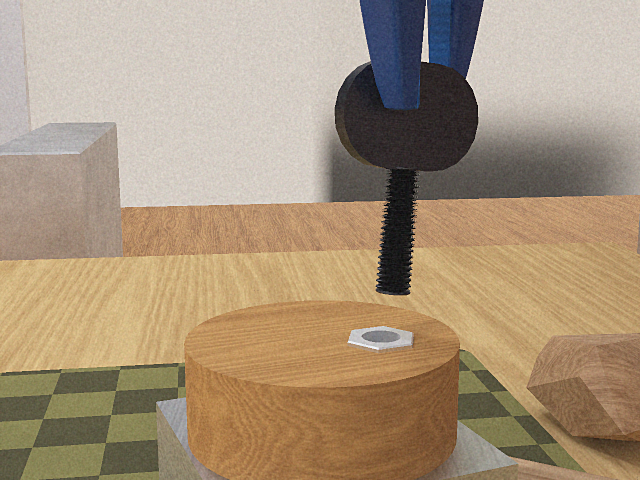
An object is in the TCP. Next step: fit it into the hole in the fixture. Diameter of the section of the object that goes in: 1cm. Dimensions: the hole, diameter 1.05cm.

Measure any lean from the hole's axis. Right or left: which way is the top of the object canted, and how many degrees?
Right, 4 degrees

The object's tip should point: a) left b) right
b

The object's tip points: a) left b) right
a

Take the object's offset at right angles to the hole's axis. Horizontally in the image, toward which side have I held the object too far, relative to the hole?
The right.

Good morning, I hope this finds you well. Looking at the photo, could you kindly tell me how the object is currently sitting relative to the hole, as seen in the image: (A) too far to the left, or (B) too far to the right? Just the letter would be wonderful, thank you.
B

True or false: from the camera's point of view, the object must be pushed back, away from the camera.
False

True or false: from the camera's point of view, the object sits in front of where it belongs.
False

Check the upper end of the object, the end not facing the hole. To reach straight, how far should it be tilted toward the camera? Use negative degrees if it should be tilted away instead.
7°

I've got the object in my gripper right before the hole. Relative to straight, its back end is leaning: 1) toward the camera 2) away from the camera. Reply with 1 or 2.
2
